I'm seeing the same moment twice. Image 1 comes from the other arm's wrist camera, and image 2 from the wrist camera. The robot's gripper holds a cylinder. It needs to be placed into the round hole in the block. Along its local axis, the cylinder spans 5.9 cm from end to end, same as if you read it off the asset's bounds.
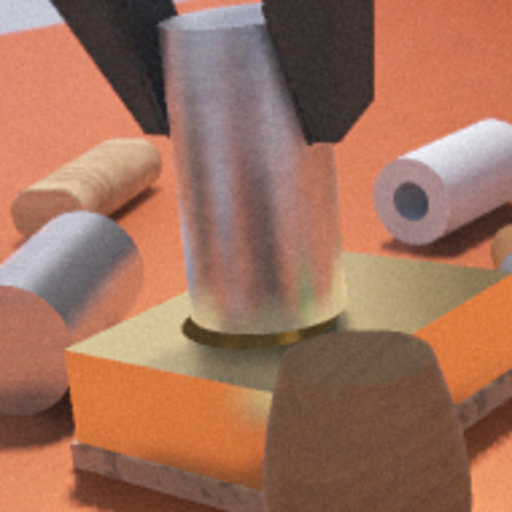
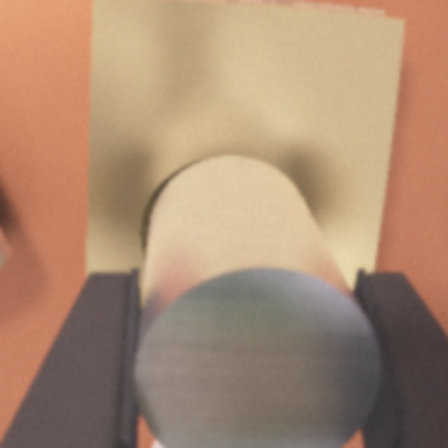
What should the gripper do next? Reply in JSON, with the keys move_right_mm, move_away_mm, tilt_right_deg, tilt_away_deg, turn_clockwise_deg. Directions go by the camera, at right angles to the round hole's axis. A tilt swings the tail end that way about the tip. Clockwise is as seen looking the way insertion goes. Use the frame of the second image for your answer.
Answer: {"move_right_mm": -2.0, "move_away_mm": 0.7, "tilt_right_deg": 0, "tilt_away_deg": 0, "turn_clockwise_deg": 0}
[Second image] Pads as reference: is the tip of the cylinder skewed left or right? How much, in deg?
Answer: 0°
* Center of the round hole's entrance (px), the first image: [258, 320]
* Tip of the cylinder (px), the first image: [268, 306]
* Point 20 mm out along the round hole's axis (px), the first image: [249, 226]
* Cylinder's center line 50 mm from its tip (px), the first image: [244, 61]
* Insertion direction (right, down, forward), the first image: [0.13, 0.94, 0.31]
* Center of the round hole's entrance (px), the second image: [220, 235]
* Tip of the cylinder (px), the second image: [230, 234]
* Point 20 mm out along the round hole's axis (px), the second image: [225, 271]
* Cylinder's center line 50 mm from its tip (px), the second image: [253, 351]
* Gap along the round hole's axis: 2.8 mm
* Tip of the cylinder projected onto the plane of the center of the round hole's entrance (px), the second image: [229, 229]
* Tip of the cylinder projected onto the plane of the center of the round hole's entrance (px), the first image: [269, 319]
